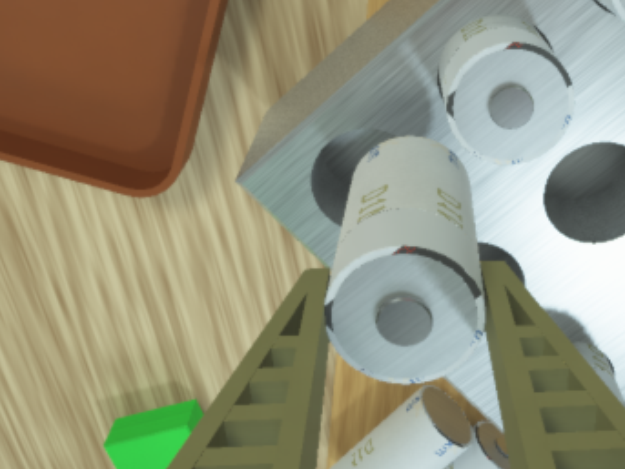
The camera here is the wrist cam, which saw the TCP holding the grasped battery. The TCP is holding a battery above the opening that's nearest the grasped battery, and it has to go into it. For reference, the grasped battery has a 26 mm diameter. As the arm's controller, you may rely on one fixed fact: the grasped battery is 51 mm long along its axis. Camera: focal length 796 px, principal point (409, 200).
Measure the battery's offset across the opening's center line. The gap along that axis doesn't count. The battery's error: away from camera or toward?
Toward the camera.
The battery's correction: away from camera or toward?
Away from the camera.
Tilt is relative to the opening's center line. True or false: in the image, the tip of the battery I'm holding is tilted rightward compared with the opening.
True
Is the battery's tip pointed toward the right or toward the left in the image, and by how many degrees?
Toward the right, 2°
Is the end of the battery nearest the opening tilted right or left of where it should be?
right
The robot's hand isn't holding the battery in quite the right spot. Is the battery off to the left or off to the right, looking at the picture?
It's off to the right.
